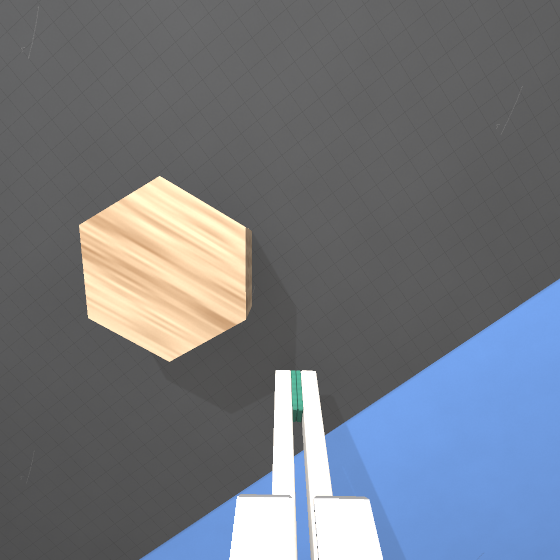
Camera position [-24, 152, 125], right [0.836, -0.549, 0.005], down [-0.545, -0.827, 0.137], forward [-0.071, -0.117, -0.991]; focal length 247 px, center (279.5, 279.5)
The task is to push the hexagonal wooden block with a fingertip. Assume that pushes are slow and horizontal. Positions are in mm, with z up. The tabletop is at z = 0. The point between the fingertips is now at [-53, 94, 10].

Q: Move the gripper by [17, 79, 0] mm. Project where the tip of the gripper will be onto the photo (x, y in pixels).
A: [232, 220]

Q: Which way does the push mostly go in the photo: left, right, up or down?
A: up

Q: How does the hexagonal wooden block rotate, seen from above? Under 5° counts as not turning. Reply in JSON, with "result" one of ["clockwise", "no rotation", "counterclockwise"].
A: {"result": "counterclockwise"}
